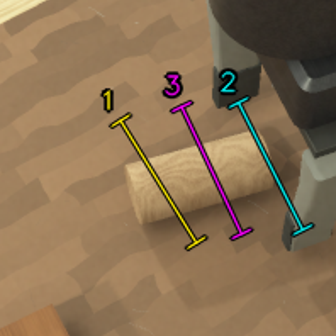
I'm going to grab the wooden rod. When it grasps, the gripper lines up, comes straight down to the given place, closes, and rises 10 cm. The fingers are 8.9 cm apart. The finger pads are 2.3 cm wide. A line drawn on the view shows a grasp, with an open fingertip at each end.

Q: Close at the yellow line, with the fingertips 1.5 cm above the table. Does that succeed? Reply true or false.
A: true
